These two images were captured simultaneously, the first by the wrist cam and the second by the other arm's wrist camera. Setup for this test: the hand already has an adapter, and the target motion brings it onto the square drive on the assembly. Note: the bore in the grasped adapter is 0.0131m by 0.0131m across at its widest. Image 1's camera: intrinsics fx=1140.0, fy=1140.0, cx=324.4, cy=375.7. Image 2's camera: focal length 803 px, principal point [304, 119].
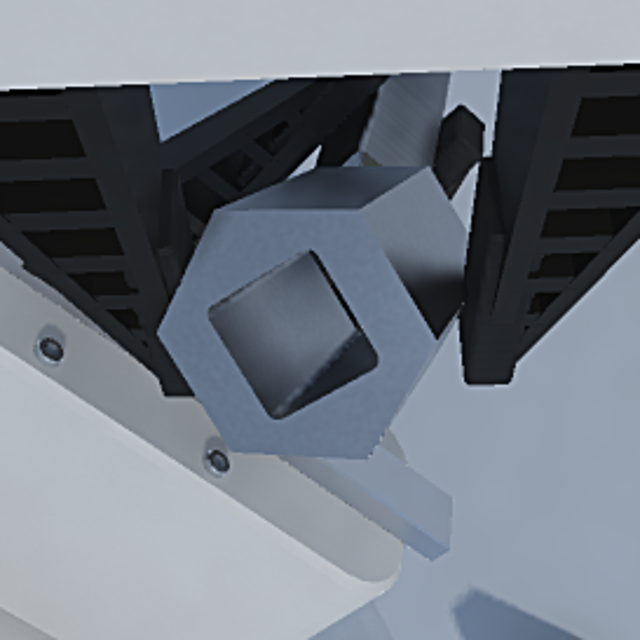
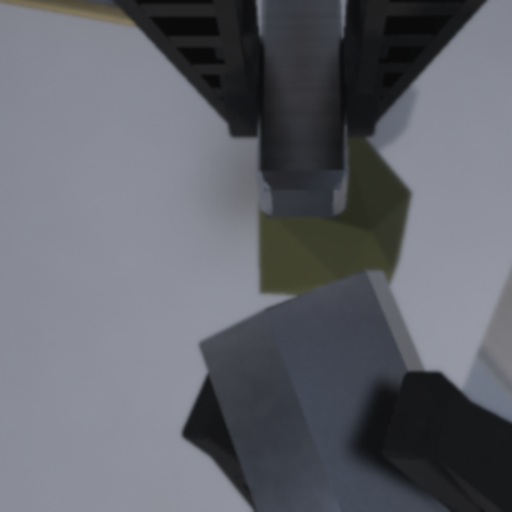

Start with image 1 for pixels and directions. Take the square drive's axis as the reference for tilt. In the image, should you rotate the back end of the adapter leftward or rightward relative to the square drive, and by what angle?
Rightward, 11°
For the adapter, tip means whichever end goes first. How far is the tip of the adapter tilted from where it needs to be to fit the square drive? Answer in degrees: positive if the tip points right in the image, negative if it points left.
+11°
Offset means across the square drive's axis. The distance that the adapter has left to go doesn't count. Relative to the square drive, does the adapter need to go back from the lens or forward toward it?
Back from the lens, 3 mm.
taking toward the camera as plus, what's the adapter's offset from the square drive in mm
+3 mm
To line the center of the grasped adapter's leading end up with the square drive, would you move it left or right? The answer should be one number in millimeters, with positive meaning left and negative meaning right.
3
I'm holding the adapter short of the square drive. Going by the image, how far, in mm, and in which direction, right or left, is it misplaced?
3 mm, right
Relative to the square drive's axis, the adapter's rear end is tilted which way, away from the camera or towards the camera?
Towards
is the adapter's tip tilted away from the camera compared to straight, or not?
yes
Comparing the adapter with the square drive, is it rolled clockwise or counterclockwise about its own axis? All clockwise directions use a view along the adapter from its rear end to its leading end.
Clockwise
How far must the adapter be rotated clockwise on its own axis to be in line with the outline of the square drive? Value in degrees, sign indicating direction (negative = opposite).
-12
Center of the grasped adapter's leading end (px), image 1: [375, 265]
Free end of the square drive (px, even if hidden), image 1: [363, 214]
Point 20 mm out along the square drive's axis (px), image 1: [340, 308]
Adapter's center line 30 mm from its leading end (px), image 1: [307, 323]
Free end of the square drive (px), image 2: [302, 204]
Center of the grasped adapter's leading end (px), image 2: [294, 304]
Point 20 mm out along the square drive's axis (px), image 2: [303, 343]
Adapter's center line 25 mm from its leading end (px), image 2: [365, 487]
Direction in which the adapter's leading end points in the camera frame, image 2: [-0.37, -0.89, 0.26]
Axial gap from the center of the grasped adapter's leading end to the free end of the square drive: 13 mm
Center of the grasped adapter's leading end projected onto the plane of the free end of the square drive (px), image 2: [294, 215]
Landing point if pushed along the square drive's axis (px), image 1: [388, 203]
